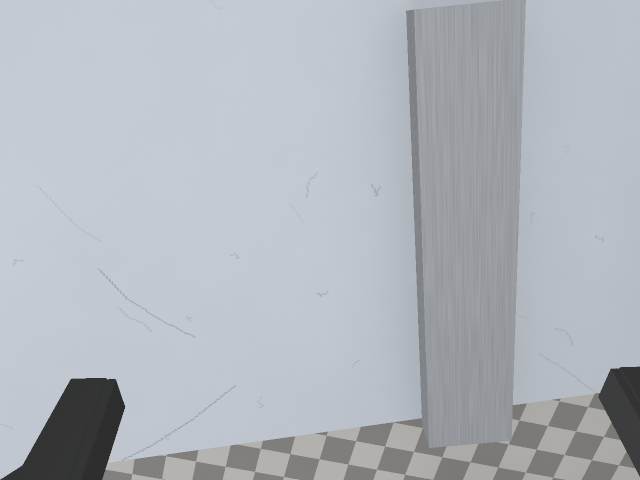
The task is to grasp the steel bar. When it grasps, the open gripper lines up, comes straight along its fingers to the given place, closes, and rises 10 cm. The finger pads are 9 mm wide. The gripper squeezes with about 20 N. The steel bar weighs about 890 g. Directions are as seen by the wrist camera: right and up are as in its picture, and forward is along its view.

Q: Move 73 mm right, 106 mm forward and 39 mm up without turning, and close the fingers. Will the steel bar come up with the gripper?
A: Yes
